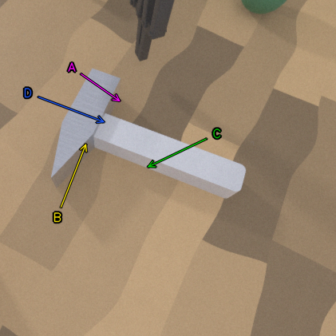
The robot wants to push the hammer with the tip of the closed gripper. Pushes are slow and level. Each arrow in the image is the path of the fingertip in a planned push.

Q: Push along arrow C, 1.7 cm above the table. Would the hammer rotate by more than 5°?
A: Yes
